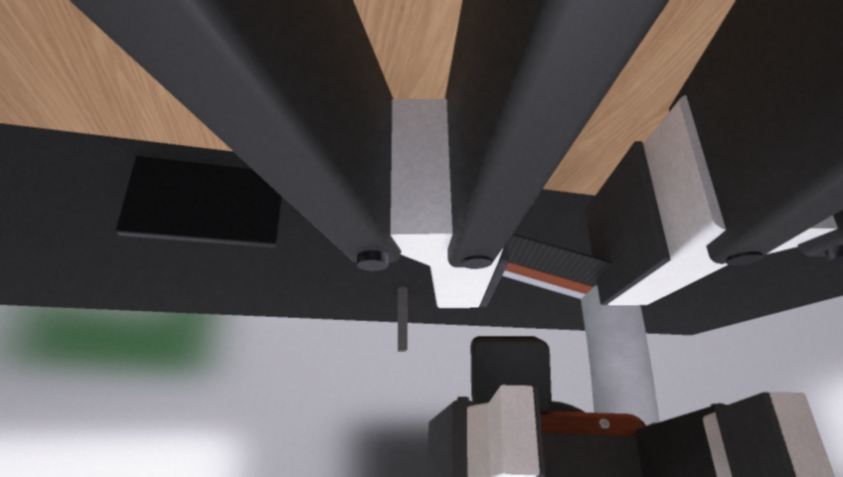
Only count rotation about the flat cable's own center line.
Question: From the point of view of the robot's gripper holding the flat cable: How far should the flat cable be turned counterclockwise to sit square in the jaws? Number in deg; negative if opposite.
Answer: +19
